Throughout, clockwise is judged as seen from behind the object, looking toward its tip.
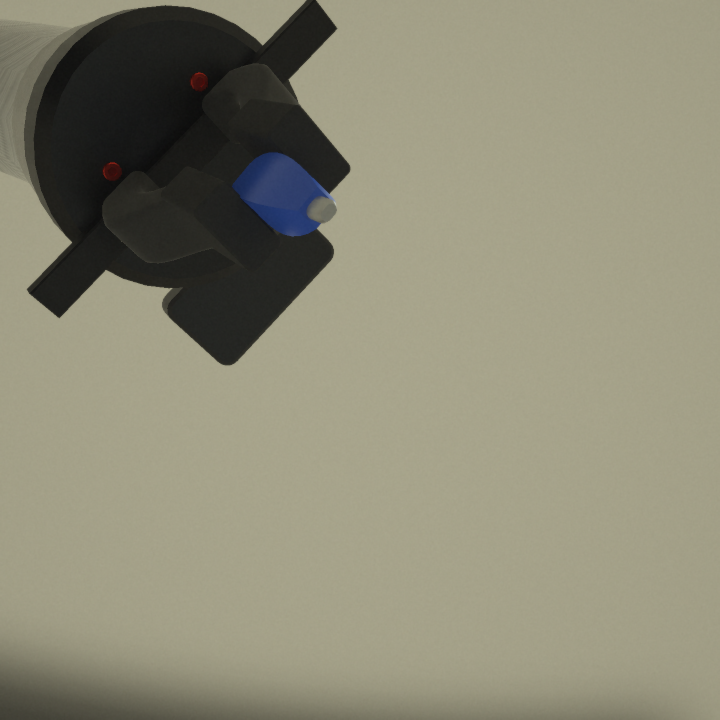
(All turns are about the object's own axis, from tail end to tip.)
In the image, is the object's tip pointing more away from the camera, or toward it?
Toward

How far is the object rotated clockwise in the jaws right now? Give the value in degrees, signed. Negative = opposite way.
4.2
